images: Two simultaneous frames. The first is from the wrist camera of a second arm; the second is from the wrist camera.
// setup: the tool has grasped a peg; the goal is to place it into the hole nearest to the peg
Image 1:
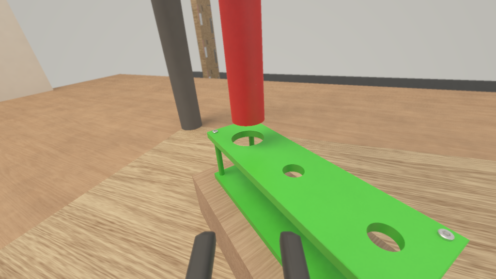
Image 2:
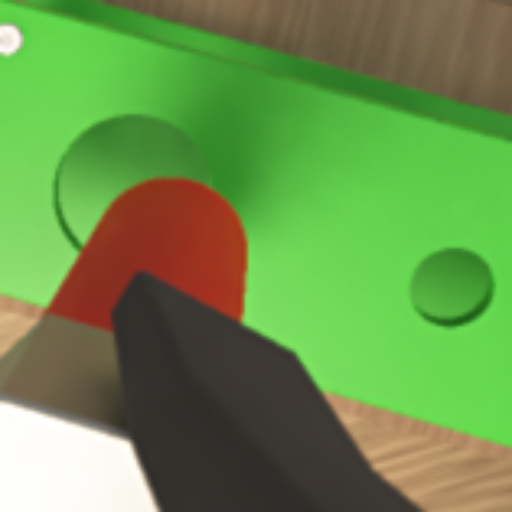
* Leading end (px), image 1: (248, 119)
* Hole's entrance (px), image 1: (247, 137)
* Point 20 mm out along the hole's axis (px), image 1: (245, 113)
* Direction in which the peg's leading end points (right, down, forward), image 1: [0.07, 0.88, 0.47]
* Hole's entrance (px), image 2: (132, 195)
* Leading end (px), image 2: (169, 254)
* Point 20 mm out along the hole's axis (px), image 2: (119, 219)
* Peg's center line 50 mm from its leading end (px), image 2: (138, 350)
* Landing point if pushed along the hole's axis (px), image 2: (177, 228)
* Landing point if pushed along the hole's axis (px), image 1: (249, 143)

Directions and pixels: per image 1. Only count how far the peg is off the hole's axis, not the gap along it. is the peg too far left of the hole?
no

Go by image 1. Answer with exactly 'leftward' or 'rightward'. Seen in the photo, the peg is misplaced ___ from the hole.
rightward

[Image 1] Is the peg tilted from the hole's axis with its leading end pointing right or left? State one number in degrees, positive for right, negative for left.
0

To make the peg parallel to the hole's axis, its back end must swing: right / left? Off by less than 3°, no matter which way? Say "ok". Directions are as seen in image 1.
ok

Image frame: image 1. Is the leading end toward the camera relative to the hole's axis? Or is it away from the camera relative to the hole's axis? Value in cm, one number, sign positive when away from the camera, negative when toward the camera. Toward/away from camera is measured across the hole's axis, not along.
-0.88

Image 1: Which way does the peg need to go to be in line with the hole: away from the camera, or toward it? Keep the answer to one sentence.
It needs to go away from the camera.
